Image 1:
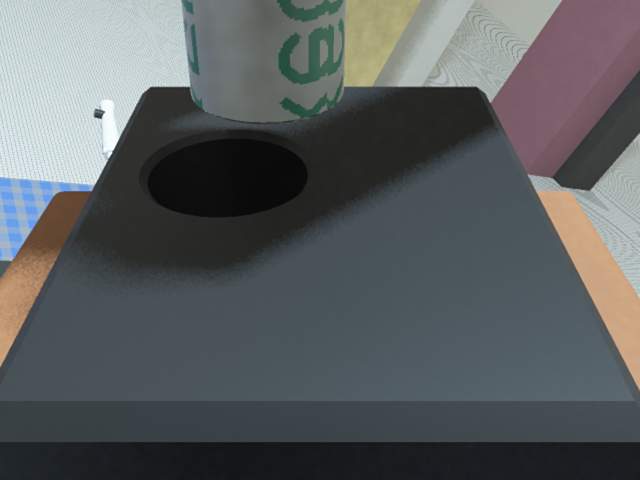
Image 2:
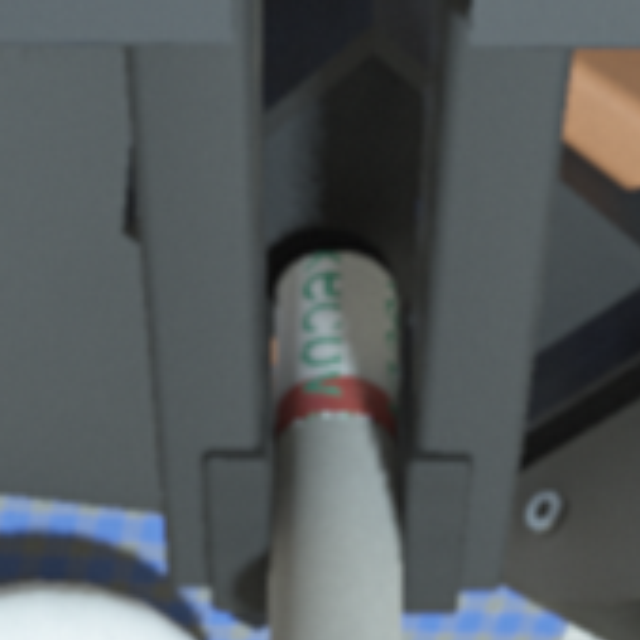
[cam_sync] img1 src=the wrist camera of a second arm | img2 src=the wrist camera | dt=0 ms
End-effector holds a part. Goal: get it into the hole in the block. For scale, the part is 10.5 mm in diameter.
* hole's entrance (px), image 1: (228, 168)
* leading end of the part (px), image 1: (268, 94)
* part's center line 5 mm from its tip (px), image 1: (265, 22)
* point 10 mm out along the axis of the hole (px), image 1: (216, 31)
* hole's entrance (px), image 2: (323, 278)
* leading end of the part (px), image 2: (336, 293)
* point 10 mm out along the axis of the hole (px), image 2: (322, 356)
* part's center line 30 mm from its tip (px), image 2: (335, 553)
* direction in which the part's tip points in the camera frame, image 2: [0.02, -0.80, 0.60]
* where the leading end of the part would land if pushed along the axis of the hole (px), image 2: (336, 253)
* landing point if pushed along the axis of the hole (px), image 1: (270, 159)
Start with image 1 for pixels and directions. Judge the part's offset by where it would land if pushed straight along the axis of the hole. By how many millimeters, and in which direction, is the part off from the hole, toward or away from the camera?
1.0 mm away from the camera
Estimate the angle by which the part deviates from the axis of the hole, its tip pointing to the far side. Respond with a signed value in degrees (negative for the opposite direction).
0
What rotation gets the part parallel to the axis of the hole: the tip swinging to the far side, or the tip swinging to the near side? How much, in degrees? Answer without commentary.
0°
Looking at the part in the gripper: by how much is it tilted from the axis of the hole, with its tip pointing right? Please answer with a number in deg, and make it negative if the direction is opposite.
0
